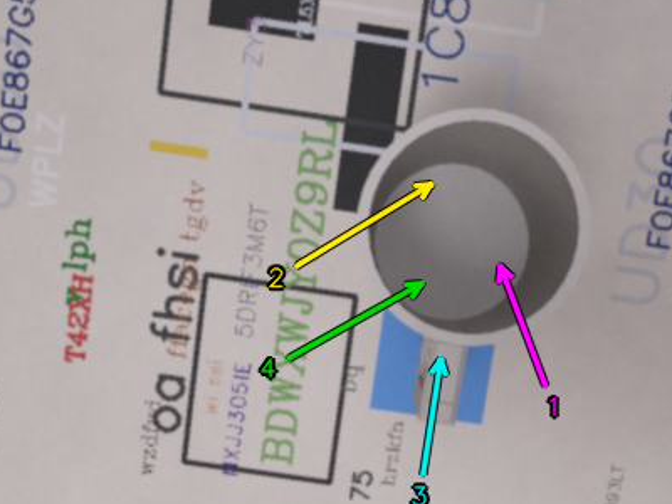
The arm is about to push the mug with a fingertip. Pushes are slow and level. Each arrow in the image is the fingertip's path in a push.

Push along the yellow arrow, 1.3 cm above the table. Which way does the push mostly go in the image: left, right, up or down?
right

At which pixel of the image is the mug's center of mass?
[456, 255]

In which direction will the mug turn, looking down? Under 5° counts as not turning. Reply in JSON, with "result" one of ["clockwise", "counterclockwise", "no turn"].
{"result": "clockwise"}
